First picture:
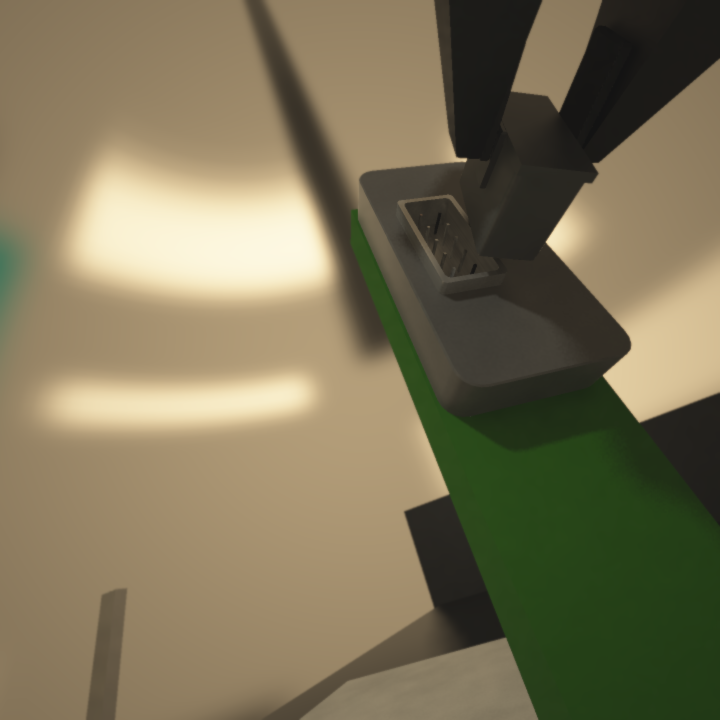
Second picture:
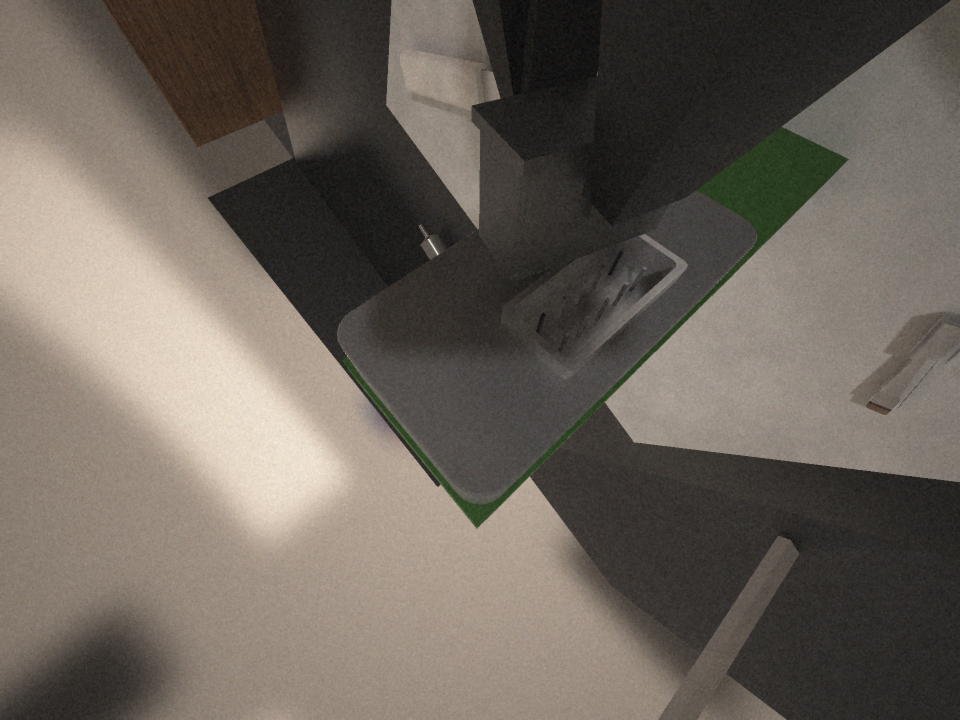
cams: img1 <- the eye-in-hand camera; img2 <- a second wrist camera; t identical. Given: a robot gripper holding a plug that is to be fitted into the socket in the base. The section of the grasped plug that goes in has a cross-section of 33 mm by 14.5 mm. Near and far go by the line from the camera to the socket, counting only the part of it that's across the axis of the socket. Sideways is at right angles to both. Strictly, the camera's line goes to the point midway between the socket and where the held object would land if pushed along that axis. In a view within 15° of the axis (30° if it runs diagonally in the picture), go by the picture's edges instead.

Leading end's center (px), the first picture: [493, 217]
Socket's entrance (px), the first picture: [448, 233]
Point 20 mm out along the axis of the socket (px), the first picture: [469, 156]
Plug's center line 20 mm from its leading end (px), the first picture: [531, 135]
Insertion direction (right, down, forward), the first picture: [-0.03, 0.57, 0.82]
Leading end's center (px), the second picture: [568, 231]
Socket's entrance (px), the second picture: [598, 285]
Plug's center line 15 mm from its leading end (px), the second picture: [590, 153]
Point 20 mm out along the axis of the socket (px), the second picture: [641, 197]
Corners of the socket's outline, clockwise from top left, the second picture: [510, 309], [621, 224], [679, 264], [570, 361]
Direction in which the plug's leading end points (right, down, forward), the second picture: [-0.01, 0.51, 0.86]
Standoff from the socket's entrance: 4.7 mm
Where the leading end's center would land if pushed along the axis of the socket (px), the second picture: [563, 248]
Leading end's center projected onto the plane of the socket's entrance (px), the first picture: [487, 232]
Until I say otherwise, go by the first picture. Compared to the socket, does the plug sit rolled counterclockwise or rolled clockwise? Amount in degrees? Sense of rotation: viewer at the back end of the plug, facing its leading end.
Clockwise, 16°
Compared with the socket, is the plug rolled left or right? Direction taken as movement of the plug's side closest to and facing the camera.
Left
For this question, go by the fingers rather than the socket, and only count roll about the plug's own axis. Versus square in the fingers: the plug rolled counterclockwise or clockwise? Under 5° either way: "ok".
ok
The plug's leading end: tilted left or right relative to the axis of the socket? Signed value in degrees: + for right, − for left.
-4
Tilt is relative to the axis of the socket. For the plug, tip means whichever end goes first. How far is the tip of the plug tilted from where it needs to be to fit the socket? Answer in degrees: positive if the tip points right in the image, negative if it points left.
-4°
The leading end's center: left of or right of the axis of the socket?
Right
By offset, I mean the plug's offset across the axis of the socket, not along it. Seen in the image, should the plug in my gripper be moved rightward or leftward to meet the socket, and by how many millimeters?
Leftward, 10.1 mm
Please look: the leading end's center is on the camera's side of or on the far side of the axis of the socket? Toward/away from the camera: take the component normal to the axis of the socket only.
Far side
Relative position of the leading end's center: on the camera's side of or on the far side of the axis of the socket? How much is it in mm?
Far side, 4.8 mm
